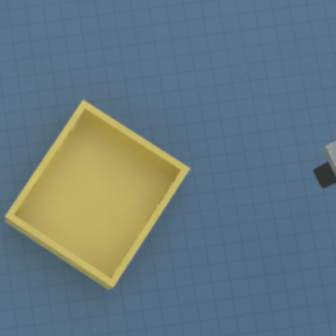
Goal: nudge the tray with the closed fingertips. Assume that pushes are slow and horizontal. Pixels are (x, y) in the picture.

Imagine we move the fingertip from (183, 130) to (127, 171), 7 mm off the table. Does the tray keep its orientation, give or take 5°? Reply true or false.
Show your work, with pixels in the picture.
In the picture, it goes mostly left.
The center of mass is at (95, 196).
The push's line passes through the center of mass.
Pushing left, through the center of mass, slides it with almost no turn.
Answer: true
